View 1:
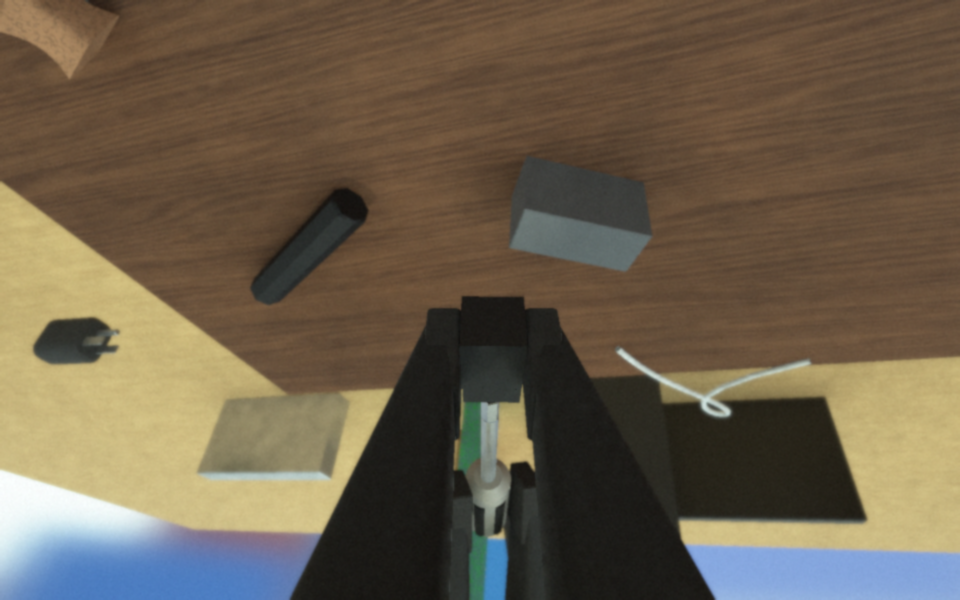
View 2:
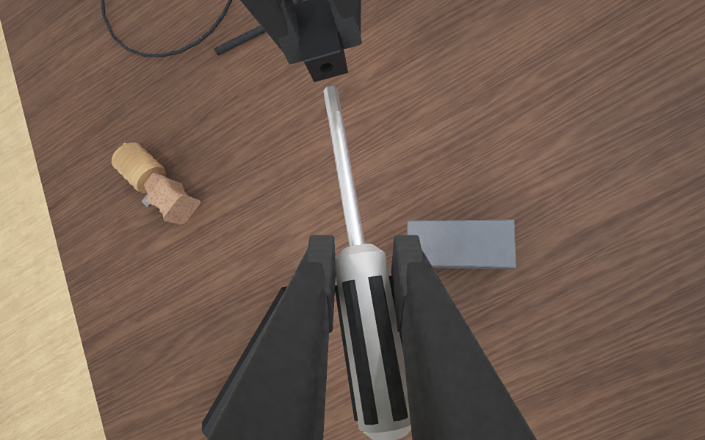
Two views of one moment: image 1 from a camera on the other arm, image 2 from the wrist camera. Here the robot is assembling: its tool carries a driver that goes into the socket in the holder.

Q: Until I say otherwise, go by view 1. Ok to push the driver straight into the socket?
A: Not yet. Roll the driver 13 deg counterclockwise, as seen from its tail end. Then push it straight in.
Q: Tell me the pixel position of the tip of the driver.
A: (490, 396)
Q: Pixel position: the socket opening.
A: (491, 379)
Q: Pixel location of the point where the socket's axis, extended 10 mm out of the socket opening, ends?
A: (490, 399)
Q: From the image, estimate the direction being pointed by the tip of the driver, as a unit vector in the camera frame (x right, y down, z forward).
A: [0.00, -0.63, -0.78]
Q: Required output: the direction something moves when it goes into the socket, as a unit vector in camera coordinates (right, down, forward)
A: [0.00, -0.62, -0.78]
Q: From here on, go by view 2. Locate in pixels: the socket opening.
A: (326, 67)
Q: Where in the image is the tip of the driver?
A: (330, 89)
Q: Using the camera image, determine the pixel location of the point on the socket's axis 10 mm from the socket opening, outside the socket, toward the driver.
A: (331, 92)
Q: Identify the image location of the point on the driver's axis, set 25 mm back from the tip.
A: (341, 155)
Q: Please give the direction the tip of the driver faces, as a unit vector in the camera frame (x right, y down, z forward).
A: [-0.16, -0.95, 0.27]
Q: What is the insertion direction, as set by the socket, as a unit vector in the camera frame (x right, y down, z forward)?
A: [-0.16, -0.95, 0.26]
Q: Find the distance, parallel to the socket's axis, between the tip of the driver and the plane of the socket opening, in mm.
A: 8.6 mm
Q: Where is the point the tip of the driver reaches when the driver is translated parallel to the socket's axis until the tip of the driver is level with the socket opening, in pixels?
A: (326, 67)
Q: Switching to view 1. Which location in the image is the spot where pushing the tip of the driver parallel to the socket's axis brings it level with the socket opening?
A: (491, 379)
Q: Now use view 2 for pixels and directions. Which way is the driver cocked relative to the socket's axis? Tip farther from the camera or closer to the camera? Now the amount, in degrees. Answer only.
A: 0 deg
